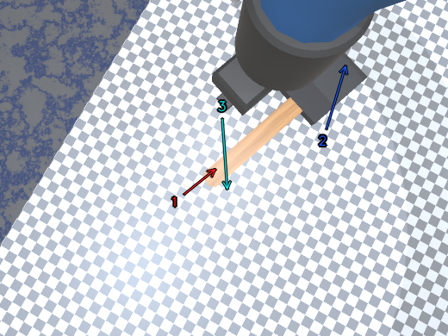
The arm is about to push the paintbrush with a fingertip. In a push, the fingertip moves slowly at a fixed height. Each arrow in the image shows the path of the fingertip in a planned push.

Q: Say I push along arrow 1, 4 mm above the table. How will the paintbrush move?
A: It slides along with almost no turn.
